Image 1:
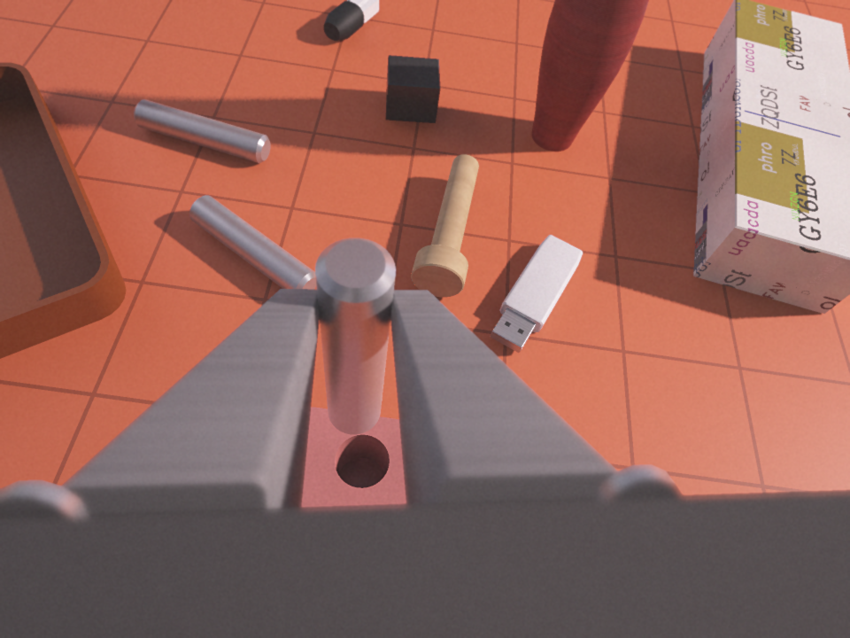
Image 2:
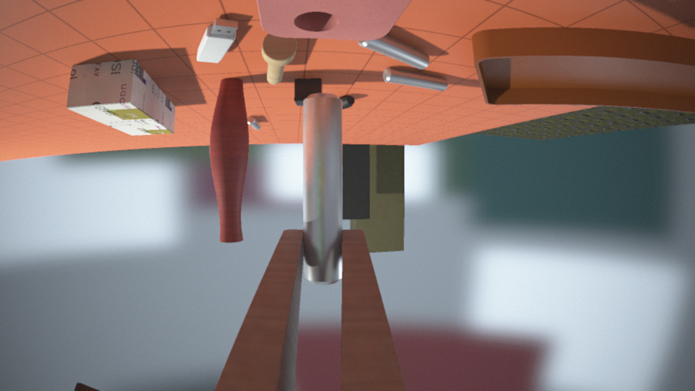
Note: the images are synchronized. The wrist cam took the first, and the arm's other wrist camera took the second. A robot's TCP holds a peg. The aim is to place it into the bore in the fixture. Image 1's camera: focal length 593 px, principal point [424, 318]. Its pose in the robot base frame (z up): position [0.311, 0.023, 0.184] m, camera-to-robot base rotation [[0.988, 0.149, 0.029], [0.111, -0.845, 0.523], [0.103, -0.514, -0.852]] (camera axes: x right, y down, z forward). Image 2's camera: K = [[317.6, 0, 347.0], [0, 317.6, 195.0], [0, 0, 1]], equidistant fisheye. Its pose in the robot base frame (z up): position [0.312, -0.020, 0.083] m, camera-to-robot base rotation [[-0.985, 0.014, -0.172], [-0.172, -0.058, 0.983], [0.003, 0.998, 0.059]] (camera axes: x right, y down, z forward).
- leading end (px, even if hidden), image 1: [354, 412]
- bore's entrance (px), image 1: [362, 460]
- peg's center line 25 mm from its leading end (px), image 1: [354, 361]
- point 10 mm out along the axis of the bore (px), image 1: [362, 447]
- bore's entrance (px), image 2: [316, 22]
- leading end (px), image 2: [322, 96]
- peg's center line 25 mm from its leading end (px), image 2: [322, 179]
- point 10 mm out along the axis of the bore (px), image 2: [315, 51]
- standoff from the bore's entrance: 23.6 mm
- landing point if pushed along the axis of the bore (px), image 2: [323, 27]
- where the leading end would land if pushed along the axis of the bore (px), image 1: [354, 446]
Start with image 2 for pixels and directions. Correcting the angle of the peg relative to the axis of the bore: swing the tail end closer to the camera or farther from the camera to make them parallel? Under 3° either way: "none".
none
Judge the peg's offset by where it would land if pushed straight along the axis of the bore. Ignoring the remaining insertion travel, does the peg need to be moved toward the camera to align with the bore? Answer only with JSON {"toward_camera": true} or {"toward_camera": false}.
{"toward_camera": true}
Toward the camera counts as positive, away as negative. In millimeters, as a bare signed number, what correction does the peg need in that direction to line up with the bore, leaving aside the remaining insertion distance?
3.5
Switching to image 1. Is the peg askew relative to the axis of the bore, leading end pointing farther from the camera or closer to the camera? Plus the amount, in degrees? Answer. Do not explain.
0°
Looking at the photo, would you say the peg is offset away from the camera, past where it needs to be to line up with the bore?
Yes
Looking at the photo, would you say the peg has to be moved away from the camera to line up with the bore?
No
